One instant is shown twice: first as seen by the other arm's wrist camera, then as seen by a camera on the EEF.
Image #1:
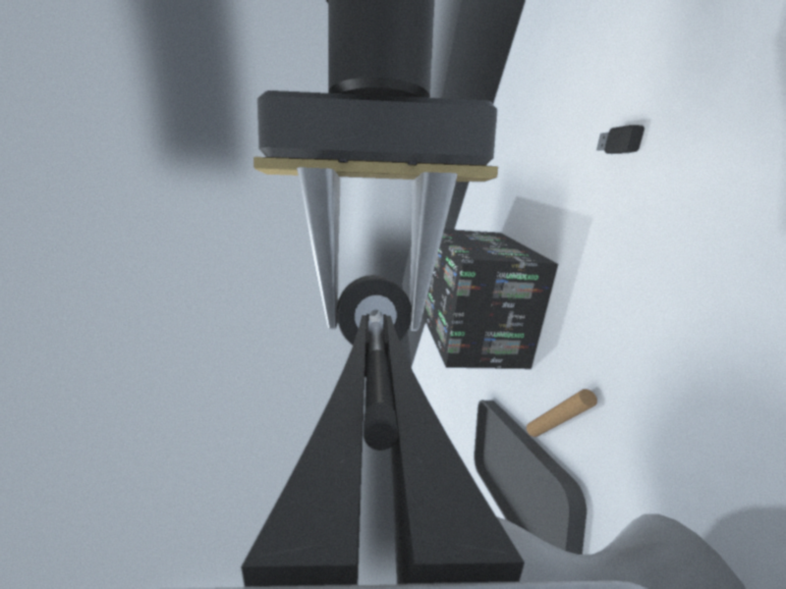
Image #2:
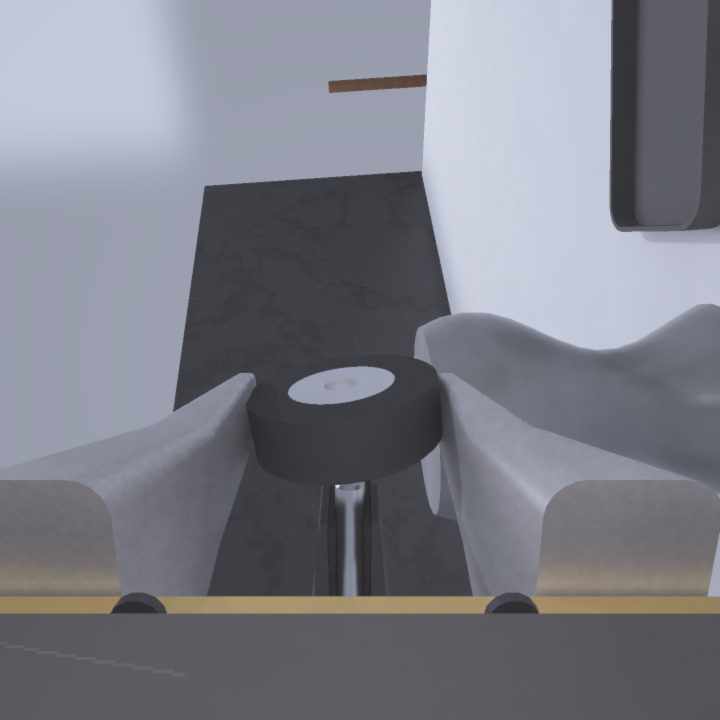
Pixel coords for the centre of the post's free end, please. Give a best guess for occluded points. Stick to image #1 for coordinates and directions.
(375, 327)
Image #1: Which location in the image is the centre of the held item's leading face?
(375, 316)
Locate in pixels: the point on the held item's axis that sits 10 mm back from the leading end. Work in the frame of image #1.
(373, 311)
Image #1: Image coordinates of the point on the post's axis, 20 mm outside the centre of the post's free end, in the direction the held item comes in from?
(375, 317)
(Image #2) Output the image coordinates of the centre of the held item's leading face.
(350, 441)
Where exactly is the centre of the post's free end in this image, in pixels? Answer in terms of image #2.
(349, 481)
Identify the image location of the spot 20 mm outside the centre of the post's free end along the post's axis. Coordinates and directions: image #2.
(349, 400)
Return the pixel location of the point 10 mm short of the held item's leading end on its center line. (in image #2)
(343, 399)
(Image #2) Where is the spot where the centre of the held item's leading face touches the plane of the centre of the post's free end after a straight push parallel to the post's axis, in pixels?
(350, 487)
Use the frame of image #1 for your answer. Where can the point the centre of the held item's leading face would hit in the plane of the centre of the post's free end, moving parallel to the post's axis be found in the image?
(376, 321)
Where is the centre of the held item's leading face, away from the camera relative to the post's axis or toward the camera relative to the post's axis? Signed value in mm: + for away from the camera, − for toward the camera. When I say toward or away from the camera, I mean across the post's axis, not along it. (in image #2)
-3.0
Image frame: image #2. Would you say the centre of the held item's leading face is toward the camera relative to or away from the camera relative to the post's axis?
toward
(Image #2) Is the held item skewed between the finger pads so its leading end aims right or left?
right
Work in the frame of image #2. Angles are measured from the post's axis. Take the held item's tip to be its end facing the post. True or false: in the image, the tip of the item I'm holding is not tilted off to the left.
True
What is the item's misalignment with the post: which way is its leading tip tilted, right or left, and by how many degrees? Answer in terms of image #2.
Right, 8 degrees
